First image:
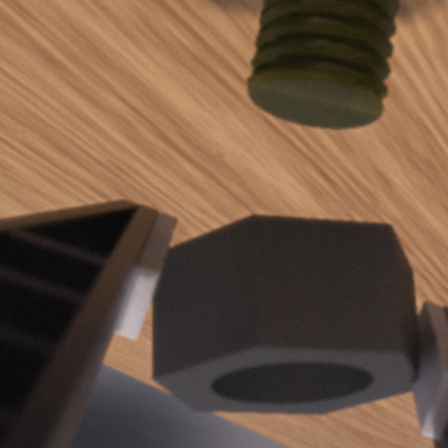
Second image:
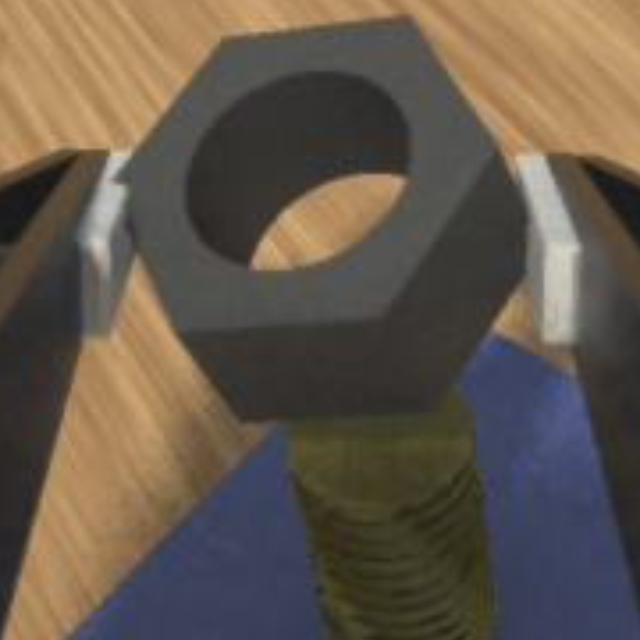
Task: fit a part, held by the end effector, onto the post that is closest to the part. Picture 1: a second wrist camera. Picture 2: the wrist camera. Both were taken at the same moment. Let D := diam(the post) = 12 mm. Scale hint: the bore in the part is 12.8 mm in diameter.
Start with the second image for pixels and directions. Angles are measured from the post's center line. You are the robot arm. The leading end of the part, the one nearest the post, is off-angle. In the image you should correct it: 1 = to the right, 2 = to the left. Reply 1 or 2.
2

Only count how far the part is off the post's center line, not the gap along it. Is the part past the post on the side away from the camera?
Yes

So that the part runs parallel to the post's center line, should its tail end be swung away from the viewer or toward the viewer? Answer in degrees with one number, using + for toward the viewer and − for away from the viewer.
-7

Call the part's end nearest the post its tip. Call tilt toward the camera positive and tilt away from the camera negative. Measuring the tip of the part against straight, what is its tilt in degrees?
-7°
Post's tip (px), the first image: (314, 105)
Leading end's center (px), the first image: (285, 260)
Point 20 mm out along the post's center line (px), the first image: (275, 340)
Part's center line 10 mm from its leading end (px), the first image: (292, 381)
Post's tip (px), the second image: (377, 425)
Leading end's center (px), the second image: (353, 267)
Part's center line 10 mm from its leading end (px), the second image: (297, 168)
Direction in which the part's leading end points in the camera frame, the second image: [0.33, 0.63, 0.71]
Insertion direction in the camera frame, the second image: [0.14, 0.75, 0.64]
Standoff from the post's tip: 13 mm
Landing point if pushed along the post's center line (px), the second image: (378, 409)
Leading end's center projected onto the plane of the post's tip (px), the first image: (311, 109)
